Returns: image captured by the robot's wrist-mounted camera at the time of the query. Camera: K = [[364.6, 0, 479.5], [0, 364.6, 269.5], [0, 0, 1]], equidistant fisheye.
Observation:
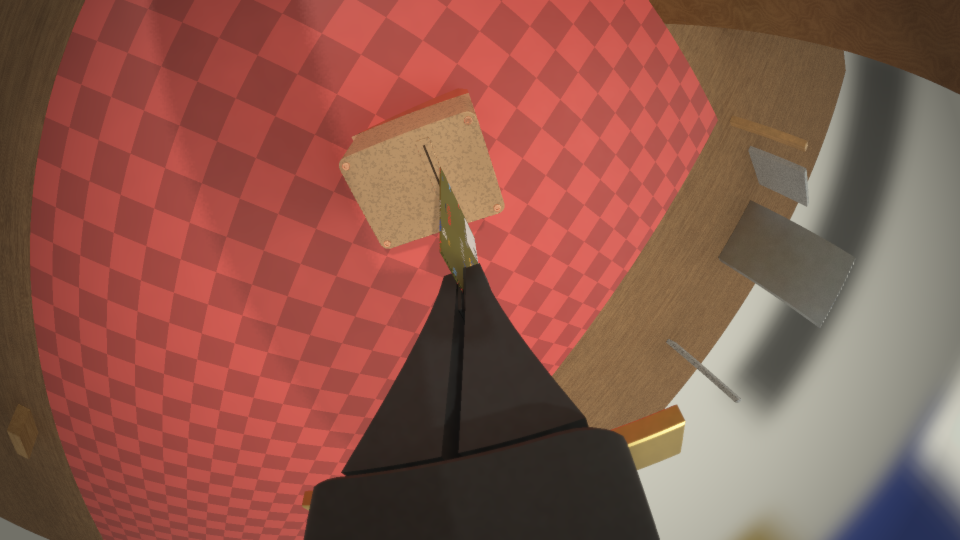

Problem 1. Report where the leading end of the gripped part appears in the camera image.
x=457, y=203
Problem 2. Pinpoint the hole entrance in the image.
x=438, y=182
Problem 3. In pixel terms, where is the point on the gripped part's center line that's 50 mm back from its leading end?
x=462, y=250
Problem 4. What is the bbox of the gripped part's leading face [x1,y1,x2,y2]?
[440, 168, 473, 235]
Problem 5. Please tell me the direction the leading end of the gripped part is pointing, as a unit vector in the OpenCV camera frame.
[-0.10, -0.62, 0.78]
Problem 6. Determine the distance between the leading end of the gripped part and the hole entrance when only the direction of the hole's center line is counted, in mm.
16.1 mm
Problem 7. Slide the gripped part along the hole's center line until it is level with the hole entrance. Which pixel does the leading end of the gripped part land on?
x=456, y=192
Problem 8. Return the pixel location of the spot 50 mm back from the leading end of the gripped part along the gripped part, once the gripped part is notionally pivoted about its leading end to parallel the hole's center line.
x=462, y=250
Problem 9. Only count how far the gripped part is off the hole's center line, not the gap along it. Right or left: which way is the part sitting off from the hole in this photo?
right
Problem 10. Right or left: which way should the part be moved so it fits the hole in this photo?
left
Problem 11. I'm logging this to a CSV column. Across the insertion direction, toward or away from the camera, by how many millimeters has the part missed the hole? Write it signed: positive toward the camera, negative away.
-7.9
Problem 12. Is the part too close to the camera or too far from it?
Too far
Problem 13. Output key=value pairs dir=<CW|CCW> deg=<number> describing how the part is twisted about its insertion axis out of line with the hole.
dir=CCW deg=4
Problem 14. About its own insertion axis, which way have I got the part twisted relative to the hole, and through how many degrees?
Counterclockwise, through 4 degrees.
